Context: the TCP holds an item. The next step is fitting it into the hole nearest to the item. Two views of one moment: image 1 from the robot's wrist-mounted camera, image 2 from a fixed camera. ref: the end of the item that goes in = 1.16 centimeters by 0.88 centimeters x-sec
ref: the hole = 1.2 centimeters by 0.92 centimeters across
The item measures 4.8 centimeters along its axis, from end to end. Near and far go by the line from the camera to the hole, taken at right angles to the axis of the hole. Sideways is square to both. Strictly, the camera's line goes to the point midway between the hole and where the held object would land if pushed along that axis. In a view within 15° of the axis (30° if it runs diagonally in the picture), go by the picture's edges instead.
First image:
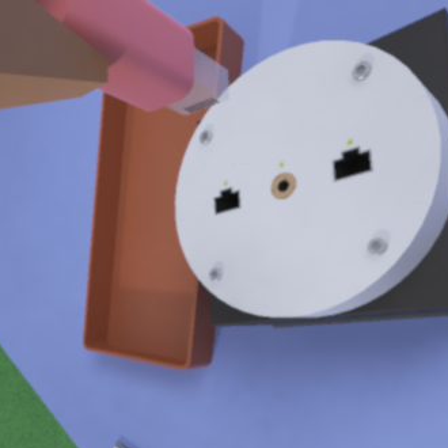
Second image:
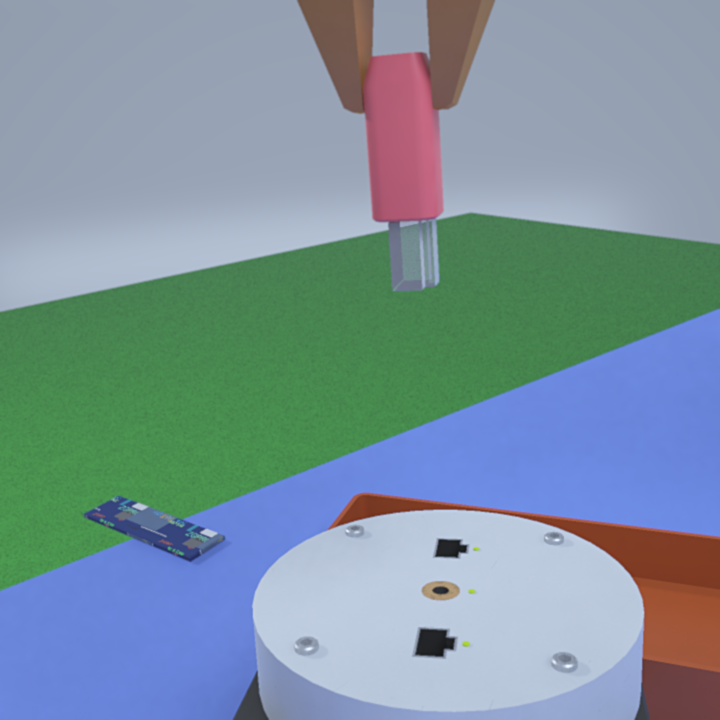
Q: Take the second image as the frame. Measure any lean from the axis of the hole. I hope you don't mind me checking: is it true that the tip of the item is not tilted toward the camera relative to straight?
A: Yes

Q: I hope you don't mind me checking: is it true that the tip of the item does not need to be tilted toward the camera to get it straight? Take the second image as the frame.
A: No

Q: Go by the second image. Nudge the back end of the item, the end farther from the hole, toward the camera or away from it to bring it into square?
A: Away from it

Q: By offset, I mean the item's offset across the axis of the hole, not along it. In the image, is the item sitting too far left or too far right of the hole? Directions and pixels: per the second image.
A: Left

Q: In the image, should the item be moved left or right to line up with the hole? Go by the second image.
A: Right

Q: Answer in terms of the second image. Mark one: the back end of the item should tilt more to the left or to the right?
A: right

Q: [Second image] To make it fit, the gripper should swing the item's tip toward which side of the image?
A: Left
